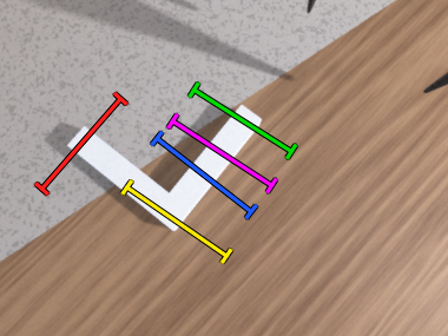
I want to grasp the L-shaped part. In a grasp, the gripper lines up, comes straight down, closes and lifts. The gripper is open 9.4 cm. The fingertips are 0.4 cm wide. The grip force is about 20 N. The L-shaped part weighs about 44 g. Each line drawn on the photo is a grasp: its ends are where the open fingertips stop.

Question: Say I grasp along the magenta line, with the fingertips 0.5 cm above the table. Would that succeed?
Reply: Yes.
